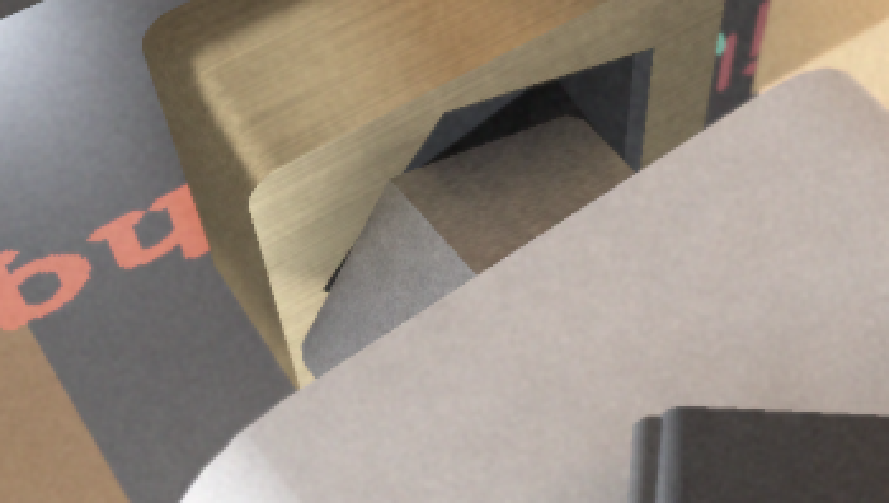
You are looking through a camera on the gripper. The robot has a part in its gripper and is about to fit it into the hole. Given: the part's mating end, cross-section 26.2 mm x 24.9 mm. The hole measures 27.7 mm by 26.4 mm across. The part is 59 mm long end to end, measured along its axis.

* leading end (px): (454, 248)
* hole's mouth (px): (508, 189)
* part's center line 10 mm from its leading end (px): (536, 338)
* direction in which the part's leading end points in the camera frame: [-0.67, -0.64, 0.37]
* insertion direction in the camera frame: [-0.60, -0.73, 0.32]
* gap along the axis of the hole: 2.3 mm
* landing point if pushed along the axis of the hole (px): (438, 225)
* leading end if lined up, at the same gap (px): (524, 211)

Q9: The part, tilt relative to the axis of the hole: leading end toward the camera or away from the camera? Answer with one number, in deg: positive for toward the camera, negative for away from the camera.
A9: -4.6

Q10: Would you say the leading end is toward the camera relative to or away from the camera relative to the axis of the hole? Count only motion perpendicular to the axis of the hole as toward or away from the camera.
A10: toward

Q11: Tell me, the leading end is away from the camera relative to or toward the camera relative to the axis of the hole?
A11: toward

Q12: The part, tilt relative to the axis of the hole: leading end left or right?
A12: left

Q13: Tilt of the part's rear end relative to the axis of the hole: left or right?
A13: right
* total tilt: 7.2°
